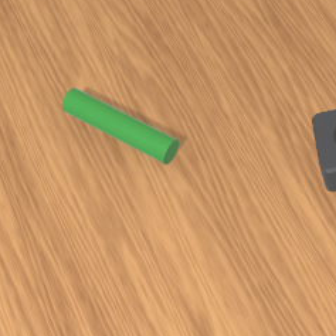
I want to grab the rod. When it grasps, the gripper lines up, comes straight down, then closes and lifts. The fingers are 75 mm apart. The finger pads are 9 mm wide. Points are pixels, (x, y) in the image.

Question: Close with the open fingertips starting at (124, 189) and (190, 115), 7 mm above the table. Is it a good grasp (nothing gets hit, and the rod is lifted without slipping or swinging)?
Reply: Yes
